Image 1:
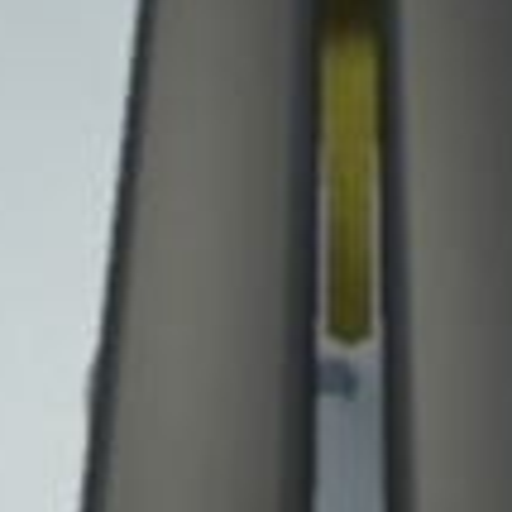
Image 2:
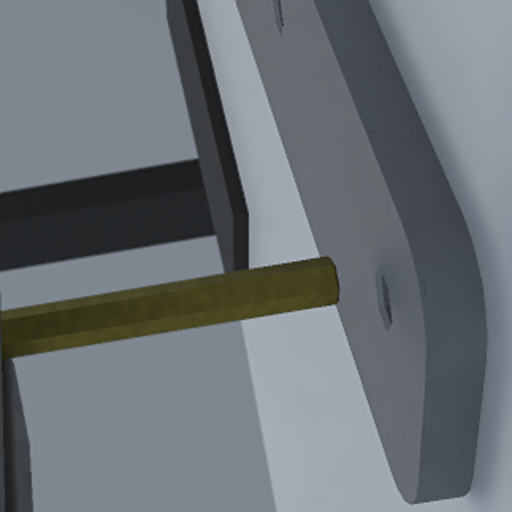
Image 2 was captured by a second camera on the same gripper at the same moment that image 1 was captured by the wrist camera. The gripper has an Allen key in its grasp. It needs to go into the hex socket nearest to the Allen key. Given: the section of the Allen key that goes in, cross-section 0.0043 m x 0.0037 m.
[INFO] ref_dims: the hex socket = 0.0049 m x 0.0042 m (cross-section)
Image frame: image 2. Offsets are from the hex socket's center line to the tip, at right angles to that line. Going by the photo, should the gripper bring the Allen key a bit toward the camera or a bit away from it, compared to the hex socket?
A bit toward the camera, 1.1 mm.

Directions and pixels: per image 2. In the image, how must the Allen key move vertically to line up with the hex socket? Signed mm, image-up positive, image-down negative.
-2.3 mm
